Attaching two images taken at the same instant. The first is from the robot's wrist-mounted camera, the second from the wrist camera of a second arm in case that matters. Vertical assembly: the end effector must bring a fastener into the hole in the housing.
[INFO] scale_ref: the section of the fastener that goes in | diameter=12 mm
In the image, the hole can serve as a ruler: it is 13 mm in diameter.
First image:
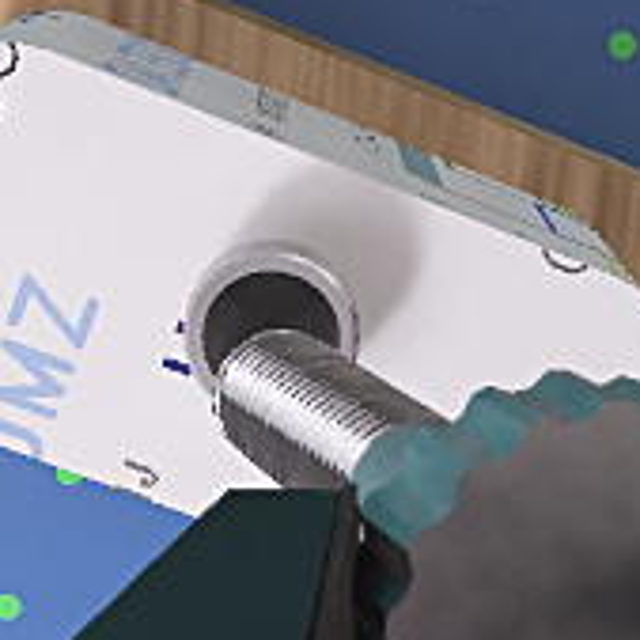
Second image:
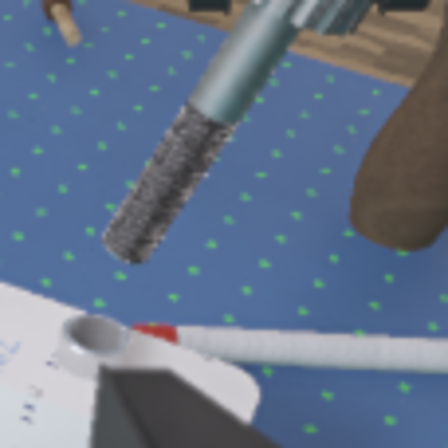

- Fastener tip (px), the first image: [279, 395]
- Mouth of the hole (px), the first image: [271, 338]
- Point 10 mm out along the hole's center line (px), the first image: [270, 359]
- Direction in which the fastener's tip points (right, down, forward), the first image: [-0.38, -0.24, 0.89]
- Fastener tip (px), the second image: [124, 249]
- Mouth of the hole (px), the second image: [96, 334]
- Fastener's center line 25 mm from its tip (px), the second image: [181, 160]
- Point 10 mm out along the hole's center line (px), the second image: [105, 300]
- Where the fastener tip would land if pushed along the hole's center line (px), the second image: [100, 335]
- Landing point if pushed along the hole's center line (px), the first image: [280, 340]
